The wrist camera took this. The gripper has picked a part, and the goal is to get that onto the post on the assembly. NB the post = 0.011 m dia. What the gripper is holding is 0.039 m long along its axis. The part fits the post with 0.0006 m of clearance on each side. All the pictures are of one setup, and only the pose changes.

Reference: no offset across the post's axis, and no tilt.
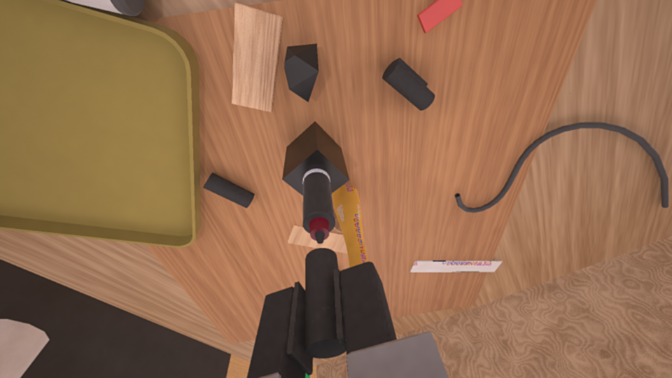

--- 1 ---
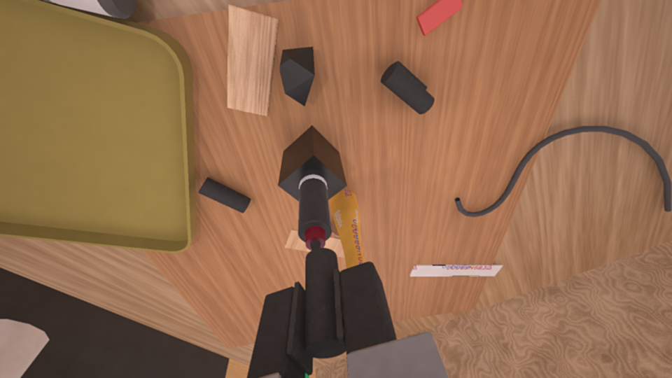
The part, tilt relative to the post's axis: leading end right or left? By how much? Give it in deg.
0°
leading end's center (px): (321, 257)
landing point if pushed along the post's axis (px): (320, 250)
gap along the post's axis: 4.6 mm
